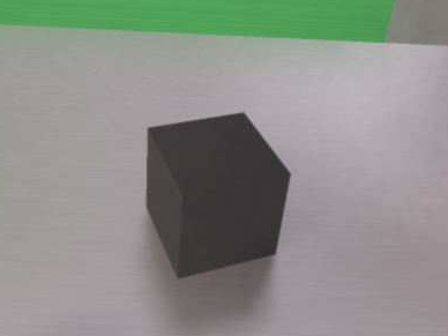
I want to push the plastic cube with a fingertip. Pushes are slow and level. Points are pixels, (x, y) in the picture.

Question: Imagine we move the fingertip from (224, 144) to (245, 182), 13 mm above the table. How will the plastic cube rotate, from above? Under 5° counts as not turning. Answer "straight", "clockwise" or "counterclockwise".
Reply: clockwise
